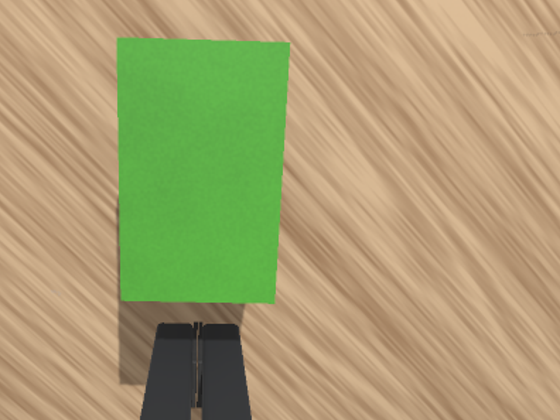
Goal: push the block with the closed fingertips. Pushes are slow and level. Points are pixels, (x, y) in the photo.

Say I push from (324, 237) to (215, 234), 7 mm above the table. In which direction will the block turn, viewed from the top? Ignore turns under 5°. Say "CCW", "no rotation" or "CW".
CW
